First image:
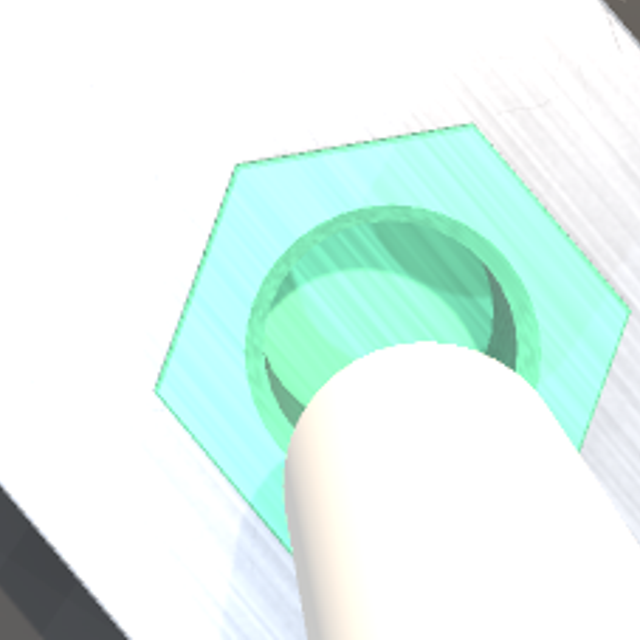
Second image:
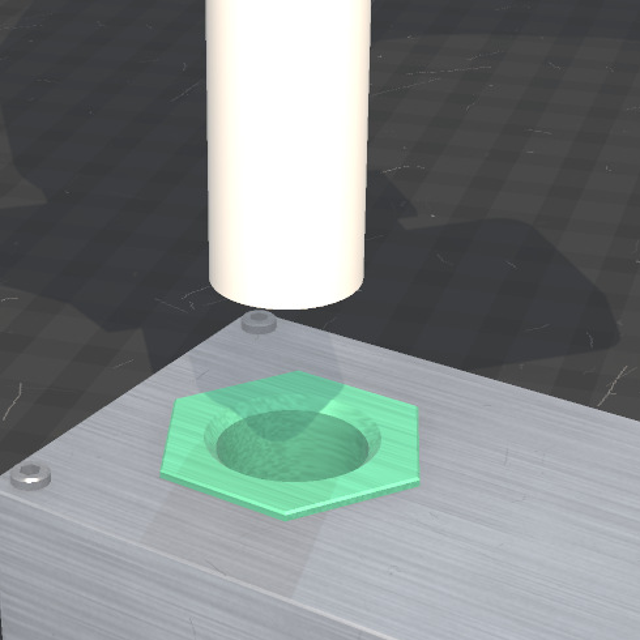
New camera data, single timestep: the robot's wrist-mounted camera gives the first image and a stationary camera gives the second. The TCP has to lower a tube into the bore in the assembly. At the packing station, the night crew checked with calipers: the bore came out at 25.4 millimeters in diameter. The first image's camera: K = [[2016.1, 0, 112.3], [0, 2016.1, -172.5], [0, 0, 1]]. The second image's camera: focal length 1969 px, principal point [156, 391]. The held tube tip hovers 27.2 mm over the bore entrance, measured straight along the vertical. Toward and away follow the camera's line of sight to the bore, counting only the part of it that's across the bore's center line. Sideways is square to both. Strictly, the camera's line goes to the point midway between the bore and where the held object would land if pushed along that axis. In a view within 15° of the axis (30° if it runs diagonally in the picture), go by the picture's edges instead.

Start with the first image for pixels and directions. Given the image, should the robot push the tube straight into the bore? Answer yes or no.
No. Shift the tube 1.8 mm to the right and 4.1 mm toward the viewer. Then push it straight in.
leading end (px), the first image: [427, 486]
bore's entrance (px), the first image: [392, 352]
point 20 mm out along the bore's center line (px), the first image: [417, 410]
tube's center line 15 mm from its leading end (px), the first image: [452, 549]
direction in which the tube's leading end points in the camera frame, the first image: [0.03, 0.00, 1.00]
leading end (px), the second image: [285, 276]
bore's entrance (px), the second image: [292, 436]
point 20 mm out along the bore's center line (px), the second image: [293, 328]
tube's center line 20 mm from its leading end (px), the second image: [286, 159]
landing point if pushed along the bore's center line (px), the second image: [284, 423]
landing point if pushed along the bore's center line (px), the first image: [391, 397]
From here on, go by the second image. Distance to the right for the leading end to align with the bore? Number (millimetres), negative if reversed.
+1.2
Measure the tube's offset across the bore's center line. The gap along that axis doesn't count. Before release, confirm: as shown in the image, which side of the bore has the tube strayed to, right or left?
Left
